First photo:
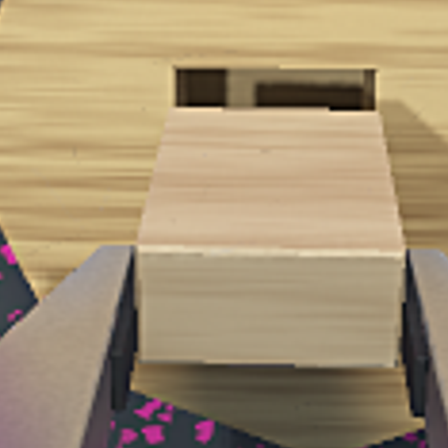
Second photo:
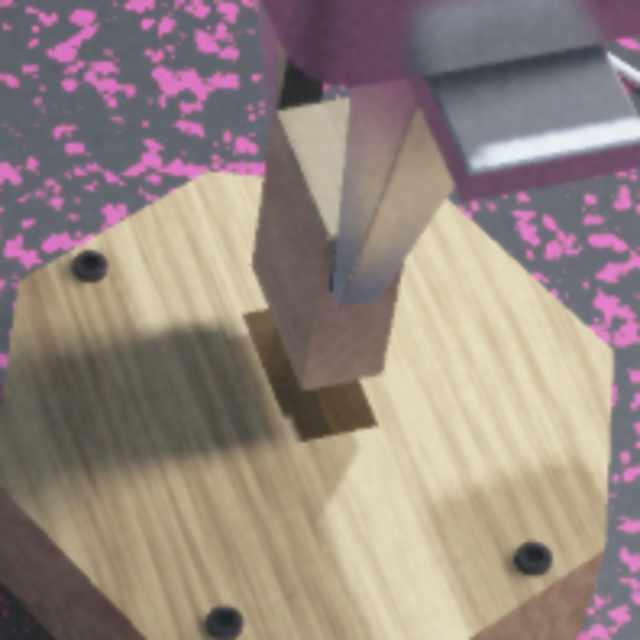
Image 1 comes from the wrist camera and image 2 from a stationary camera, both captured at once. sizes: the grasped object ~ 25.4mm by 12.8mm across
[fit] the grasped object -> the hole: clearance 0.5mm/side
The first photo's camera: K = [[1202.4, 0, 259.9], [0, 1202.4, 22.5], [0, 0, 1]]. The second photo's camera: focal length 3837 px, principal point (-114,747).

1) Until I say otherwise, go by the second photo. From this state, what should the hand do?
It's lined up and straight, so slide it straight in.
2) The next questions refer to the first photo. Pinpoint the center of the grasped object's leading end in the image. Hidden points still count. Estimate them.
(273,156)
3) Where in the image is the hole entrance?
(273,117)
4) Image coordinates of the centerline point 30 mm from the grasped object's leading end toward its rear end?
(270,282)
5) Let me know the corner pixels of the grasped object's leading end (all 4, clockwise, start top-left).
(173,109), (374,113), (370,201), (174,197)
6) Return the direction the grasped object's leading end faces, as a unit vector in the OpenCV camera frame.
[0.02, -0.31, 0.95]
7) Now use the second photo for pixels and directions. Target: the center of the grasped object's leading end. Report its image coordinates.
(315,321)
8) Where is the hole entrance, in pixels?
(309,369)
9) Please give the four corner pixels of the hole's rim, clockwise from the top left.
(241,313), (325,297), (379,426), (293,443)
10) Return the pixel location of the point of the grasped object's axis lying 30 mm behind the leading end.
(337,188)
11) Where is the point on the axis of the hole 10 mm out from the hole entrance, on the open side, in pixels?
(316,328)
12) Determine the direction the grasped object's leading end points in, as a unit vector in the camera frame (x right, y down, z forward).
[-0.01, 0.55, 0.83]
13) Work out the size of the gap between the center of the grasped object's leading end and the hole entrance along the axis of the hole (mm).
11.6 mm
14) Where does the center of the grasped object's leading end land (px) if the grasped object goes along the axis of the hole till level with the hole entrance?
(307,369)
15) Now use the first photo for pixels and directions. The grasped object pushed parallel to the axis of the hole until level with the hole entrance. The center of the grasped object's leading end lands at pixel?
(273,119)
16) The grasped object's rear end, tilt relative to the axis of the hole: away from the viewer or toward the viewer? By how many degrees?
0°
